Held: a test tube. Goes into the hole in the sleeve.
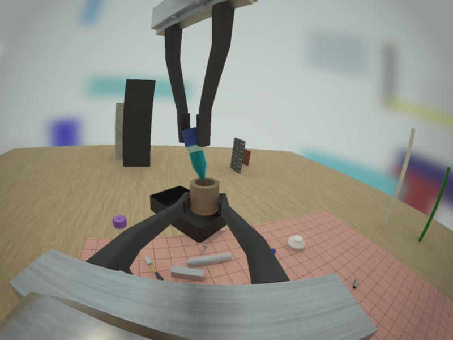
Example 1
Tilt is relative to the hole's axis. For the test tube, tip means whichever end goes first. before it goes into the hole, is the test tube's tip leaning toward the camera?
yes
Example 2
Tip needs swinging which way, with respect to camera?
Away from the camera.
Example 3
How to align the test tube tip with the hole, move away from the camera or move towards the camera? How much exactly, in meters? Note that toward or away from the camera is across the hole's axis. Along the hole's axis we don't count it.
Hard to tell from this view: probably between 0.0100 m towards and 0.0000 m. A closer look or another angle would help.
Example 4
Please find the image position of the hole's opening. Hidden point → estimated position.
[204, 182]
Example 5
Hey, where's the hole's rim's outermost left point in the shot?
[194, 182]
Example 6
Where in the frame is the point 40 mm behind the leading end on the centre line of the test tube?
[192, 134]
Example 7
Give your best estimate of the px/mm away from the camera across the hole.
0.4
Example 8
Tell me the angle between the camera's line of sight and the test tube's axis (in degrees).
84°
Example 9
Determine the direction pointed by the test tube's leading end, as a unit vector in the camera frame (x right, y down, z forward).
[0.23, 0.97, 0.09]
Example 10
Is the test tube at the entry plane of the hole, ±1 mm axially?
Yes
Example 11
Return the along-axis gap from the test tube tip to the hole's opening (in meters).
0.0007 m
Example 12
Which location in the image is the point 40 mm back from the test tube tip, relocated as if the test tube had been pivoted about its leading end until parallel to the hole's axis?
[204, 133]
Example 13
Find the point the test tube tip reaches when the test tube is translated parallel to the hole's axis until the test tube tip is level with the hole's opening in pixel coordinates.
[203, 180]
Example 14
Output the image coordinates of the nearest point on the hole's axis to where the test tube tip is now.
[204, 181]
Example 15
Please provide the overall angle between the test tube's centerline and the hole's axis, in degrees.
21°
